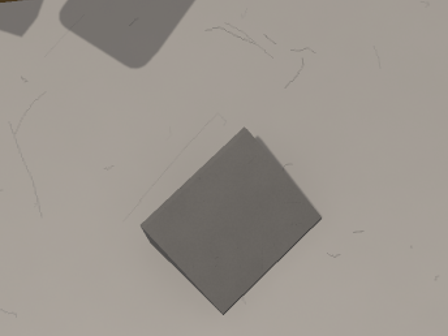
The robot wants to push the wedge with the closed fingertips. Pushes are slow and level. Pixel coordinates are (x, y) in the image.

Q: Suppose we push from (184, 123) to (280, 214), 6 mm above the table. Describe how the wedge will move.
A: It slides, and turns clockwise by about 55° (seen from above).
